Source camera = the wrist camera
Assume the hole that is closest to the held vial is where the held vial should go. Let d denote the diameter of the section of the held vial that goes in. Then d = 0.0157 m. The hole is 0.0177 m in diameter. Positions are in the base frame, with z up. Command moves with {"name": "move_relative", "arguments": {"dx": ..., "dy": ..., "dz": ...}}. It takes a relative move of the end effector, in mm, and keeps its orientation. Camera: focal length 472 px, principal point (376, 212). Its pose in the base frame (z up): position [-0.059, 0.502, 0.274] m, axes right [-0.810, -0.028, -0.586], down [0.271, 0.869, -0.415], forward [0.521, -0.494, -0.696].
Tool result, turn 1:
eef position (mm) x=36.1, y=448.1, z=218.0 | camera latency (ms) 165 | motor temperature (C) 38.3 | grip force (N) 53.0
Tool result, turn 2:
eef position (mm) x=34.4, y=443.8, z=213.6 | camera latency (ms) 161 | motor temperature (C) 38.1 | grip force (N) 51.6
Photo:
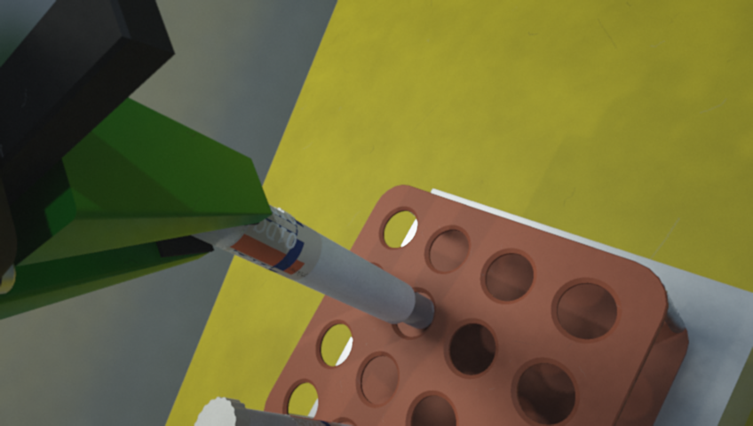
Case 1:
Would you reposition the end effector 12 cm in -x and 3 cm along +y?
{"name": "move_relative", "arguments": {"dx": -120.0, "dy": 30.0, "dz": 0.0}}
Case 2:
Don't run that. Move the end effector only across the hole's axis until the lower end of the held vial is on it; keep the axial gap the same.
{"name": "move_relative", "arguments": {"dx": 0.9, "dy": 0.4, "dz": 0.0}}
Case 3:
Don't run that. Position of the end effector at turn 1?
x=36.1, y=448.1, z=218.0
